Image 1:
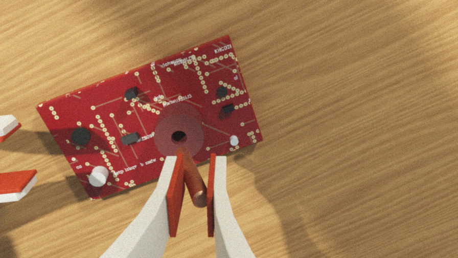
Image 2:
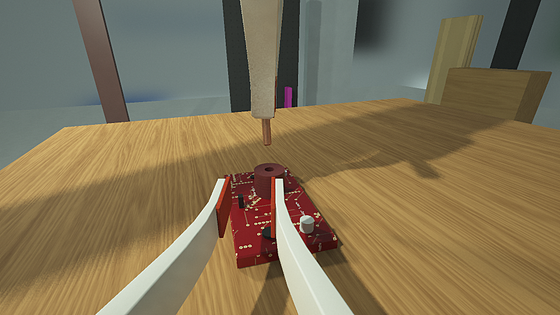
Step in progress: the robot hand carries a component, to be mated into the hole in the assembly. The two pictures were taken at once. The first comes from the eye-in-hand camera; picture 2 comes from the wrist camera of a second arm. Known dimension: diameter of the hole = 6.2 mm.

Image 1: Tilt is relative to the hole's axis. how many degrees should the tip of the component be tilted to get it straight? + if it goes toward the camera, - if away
+5°
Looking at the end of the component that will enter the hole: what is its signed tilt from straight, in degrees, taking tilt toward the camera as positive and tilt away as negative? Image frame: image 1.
-5°
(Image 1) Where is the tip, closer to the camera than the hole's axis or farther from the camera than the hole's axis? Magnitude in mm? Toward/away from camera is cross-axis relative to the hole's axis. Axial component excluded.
1.1 mm closer
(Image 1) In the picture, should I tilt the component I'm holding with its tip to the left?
No
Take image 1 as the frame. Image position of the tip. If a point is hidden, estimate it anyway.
[181, 153]
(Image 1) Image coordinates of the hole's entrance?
[179, 137]
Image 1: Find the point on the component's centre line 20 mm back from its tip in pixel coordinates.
[192, 177]
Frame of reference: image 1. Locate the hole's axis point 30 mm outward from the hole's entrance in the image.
[177, 175]
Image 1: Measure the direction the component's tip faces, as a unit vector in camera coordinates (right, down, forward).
[-0.28, -0.30, 0.91]
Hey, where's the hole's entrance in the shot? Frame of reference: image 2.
[269, 169]
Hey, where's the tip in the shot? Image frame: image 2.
[267, 144]
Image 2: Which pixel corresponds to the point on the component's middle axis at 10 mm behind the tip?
[266, 128]
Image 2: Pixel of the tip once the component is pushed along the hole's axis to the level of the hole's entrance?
[268, 168]
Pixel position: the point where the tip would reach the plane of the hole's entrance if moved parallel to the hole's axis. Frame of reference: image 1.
[182, 135]
